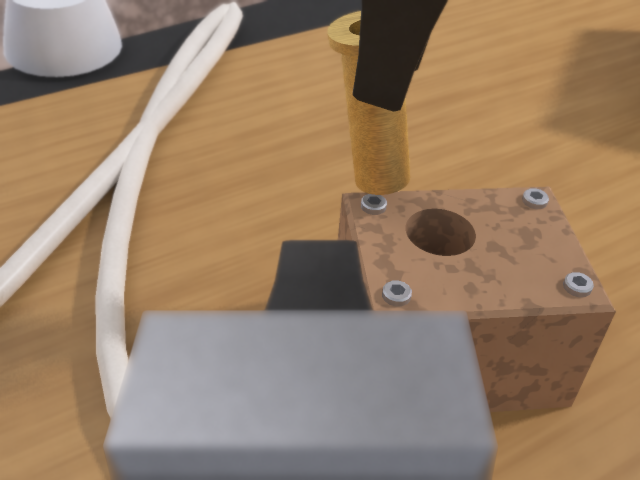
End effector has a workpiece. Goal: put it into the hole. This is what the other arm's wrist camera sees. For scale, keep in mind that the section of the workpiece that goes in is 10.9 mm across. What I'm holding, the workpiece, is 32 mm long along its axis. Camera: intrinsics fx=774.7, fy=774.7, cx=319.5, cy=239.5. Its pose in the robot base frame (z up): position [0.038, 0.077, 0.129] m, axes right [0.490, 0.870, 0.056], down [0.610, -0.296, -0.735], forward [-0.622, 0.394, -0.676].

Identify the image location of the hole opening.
(440, 231)

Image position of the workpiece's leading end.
(382, 178)

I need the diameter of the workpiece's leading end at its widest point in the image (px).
55 px

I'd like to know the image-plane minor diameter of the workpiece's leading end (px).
31 px

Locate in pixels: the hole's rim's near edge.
(437, 255)

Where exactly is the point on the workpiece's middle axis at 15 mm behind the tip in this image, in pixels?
(376, 112)

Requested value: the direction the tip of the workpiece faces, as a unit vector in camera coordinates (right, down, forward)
[0.12, 0.78, 0.62]

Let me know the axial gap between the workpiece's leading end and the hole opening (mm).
4.9 mm

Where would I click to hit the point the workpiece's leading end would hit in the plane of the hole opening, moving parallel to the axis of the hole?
(379, 197)

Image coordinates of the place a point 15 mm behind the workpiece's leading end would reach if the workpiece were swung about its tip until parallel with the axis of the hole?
(391, 114)

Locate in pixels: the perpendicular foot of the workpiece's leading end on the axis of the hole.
(444, 212)

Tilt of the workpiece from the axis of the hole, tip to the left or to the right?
Right

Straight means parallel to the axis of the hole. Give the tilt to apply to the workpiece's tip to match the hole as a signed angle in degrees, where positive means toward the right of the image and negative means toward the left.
-11°

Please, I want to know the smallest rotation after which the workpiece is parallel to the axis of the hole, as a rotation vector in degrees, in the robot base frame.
[-7, 8, 0]

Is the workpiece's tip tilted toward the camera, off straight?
Yes.

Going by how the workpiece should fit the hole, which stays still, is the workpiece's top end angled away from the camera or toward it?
The top end is angled 2 degrees away from the camera.

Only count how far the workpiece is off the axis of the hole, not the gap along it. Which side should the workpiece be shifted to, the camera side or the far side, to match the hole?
The camera side, 7.1 mm.

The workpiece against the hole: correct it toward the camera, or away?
toward the camera

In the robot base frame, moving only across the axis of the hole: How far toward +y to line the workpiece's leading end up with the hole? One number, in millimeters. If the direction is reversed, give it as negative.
5.2

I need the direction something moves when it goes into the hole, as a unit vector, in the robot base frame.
[0.00, 0.00, -1.00]

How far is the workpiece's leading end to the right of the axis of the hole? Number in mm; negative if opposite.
-12.9

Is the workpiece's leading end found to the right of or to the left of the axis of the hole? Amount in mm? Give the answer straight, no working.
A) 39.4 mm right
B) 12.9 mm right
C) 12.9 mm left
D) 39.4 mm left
C

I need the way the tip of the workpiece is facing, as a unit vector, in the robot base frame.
[0.15, 0.12, -0.98]

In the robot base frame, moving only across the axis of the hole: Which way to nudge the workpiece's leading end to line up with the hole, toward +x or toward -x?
+x
